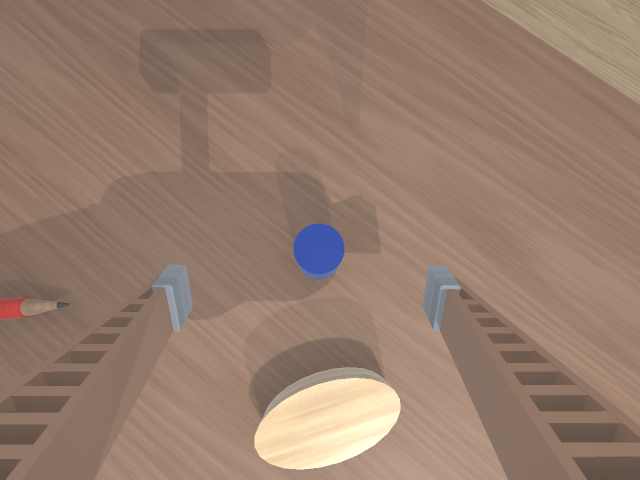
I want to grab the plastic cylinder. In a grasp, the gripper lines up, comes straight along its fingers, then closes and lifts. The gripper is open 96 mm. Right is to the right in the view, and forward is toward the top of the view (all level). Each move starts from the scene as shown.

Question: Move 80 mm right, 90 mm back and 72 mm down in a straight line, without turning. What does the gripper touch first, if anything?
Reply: The oval block

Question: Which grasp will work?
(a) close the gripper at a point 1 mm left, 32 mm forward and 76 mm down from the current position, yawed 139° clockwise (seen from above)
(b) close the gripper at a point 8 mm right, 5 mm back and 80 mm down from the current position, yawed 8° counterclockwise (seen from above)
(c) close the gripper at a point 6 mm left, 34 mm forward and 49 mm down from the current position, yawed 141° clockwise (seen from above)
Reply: (a)

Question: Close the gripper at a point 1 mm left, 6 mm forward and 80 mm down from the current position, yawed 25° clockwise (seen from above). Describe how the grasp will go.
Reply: It slips out as the fingers close.

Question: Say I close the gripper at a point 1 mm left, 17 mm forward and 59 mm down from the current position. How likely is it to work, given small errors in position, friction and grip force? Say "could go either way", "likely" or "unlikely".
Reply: likely

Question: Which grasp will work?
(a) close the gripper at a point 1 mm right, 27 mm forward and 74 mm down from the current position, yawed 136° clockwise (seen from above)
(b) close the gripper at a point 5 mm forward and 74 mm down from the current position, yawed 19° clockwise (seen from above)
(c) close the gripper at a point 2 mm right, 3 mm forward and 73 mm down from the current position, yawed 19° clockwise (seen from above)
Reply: (a)
